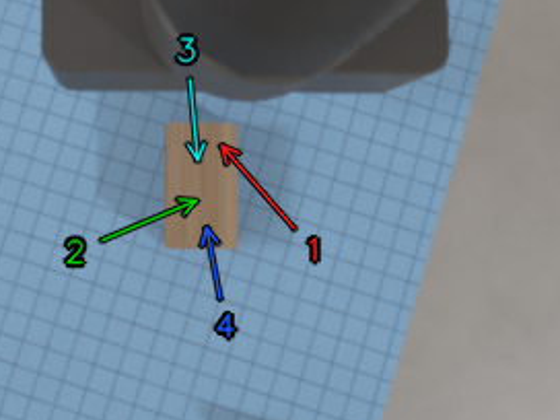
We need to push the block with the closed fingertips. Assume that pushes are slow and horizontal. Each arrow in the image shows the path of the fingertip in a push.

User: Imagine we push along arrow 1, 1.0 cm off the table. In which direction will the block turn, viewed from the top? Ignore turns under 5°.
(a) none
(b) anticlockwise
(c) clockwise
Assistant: b
